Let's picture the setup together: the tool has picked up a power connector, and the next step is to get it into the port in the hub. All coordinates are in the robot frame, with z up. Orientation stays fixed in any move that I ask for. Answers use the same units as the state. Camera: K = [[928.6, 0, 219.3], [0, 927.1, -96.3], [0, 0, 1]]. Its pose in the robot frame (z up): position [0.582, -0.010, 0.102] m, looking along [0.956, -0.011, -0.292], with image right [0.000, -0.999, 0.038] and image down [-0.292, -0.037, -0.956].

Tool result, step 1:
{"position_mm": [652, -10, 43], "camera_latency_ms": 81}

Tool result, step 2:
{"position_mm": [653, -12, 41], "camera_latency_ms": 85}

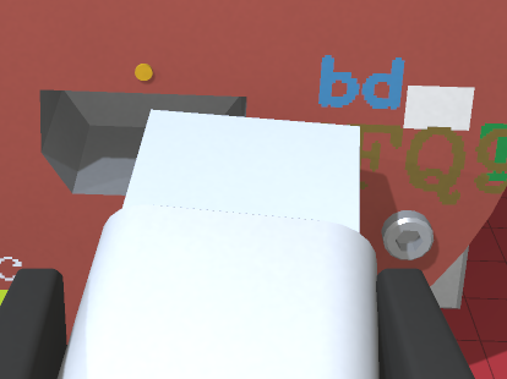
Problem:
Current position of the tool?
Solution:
[653, -12, 41]
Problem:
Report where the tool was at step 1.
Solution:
[652, -10, 43]
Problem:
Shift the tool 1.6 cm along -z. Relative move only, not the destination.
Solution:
[0, 0, -16]
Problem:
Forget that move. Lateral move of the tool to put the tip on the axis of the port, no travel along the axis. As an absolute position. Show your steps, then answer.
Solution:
Now at [653, -12, 41]
Move by [0, 13, 0]
x: 653 + 0 = 653
y: -12 + 13 = 1
z: 41 + 0 = 41
So: [653, 1, 41]
